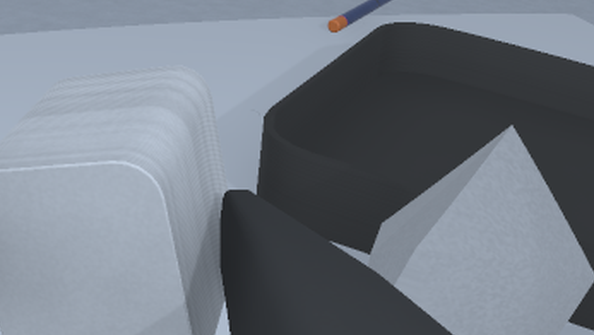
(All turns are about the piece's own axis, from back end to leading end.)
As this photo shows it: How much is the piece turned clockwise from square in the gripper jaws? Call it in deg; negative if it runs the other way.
-14
